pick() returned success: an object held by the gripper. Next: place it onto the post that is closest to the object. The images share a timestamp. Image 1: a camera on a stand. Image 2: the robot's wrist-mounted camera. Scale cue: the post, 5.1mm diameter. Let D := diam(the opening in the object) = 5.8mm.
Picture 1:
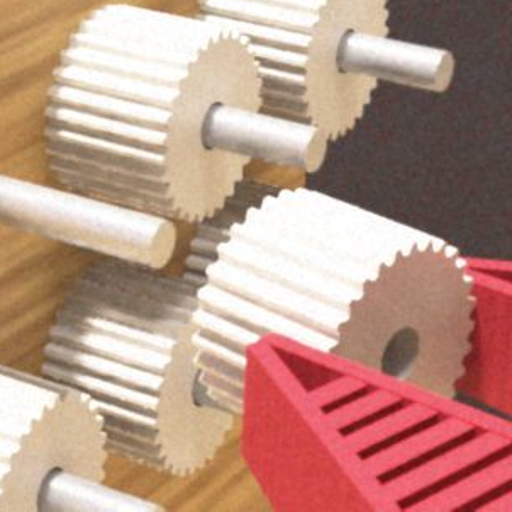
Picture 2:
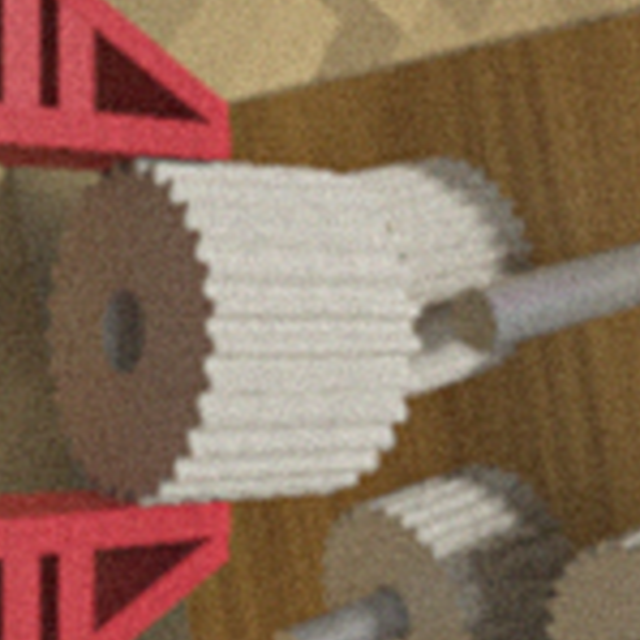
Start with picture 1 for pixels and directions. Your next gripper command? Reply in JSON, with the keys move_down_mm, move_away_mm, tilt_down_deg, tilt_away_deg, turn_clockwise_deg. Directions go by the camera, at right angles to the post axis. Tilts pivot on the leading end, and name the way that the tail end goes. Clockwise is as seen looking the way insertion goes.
{"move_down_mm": -2.5, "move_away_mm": 1.1, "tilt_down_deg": -6, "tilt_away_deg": 11, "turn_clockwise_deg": 0}
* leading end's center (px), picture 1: [271, 300]
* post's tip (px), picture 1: [162, 244]
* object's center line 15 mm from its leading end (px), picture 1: [392, 352]
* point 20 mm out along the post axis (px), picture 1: [338, 293]
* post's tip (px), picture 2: [473, 320]
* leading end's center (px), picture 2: [315, 331]
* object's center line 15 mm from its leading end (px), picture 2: [135, 331]
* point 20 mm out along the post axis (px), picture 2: [266, 380]
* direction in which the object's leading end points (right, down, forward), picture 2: [0.84, 0.00, 0.54]
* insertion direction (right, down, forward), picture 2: [0.81, -0.21, 0.54]
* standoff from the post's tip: 13.8 mm
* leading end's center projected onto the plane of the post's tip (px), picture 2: [454, 294]
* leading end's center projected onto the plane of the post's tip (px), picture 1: [151, 266]
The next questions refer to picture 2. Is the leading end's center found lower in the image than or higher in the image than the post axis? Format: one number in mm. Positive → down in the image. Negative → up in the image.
-2.4
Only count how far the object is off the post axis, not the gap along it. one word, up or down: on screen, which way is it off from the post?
up
